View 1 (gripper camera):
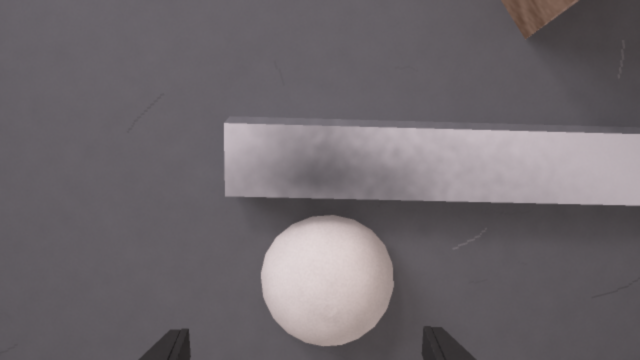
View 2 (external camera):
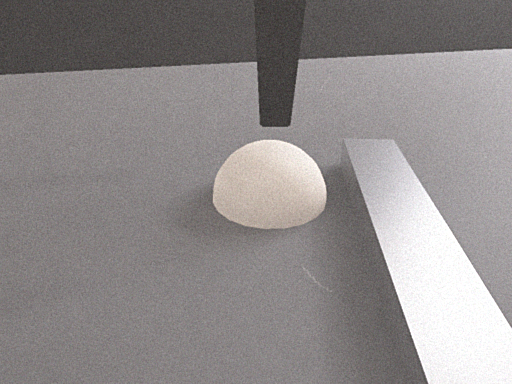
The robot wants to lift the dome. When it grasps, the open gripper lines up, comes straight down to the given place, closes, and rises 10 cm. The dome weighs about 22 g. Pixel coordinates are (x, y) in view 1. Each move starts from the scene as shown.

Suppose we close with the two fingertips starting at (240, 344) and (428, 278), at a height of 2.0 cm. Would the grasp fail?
Yes

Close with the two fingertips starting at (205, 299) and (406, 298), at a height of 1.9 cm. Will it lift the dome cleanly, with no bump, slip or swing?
No.
